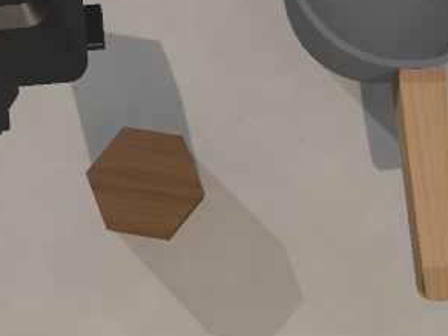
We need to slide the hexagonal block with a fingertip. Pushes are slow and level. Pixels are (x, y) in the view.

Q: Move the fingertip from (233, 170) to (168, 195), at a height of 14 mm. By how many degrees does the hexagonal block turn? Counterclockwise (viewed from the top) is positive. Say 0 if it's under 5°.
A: -18
